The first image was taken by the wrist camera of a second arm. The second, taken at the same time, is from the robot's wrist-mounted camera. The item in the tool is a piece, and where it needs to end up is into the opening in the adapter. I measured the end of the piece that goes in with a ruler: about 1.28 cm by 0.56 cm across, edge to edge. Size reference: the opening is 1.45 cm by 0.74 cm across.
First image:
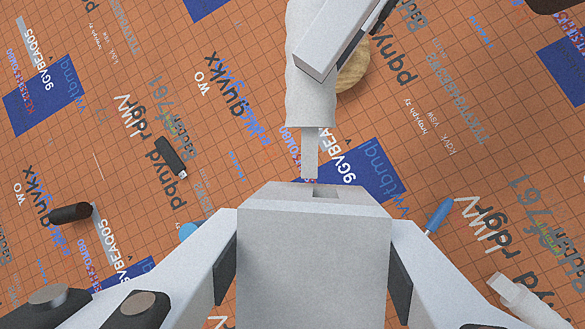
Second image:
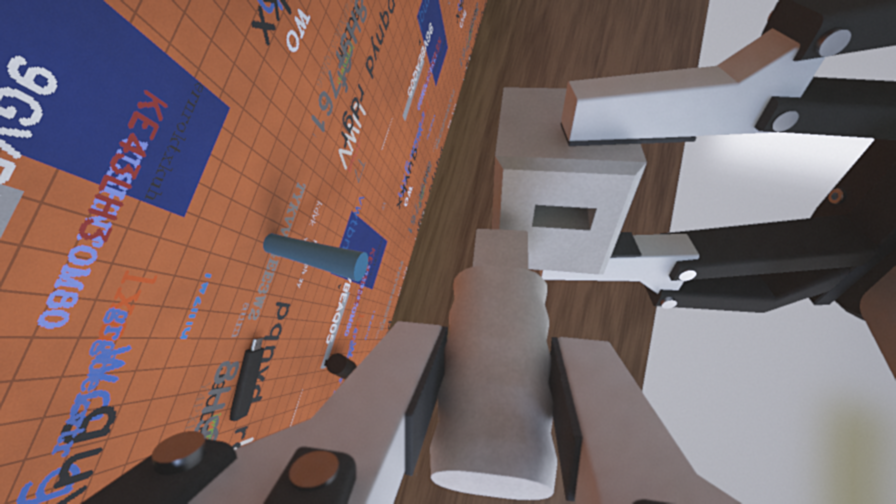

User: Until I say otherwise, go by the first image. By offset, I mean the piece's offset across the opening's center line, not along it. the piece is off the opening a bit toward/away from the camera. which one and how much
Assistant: away, 14.7 mm
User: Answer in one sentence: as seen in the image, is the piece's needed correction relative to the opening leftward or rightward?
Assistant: Its needed correction is rightward.
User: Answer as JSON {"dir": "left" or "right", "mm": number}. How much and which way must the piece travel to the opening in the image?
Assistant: {"dir": "right", "mm": 5.4}
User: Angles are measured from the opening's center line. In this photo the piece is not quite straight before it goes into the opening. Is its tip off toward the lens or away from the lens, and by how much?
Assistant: Away from the lens, 1.6°
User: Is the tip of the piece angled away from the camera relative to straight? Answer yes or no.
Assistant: yes
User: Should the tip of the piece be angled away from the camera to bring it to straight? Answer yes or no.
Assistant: no
